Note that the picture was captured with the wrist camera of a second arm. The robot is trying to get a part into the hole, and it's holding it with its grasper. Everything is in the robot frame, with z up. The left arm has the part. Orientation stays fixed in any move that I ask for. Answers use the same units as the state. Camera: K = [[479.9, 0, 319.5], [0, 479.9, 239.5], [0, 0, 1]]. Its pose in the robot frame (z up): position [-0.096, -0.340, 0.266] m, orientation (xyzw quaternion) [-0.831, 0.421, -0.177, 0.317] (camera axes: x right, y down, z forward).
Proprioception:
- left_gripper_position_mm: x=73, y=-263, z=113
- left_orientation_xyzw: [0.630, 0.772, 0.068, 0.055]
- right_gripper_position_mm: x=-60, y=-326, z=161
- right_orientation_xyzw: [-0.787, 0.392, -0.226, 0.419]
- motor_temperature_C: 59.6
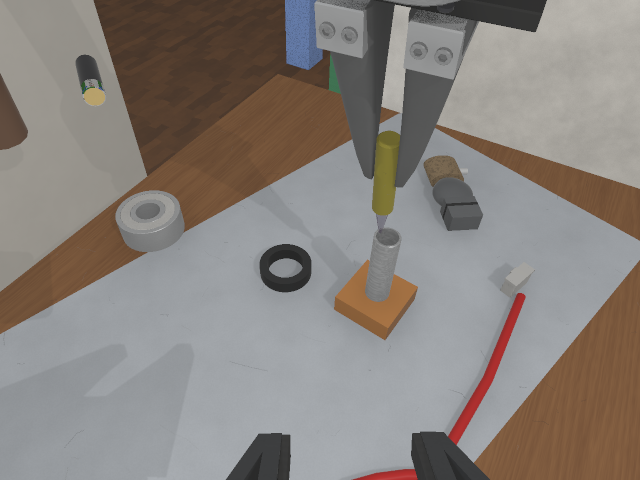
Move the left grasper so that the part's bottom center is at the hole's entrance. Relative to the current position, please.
x=1, y=-5, z=-1

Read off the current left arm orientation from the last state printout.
[0.630, 0.772, 0.068, 0.055]

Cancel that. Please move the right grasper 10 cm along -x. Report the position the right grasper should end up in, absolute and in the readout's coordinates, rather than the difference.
x=-160, y=-326, z=161
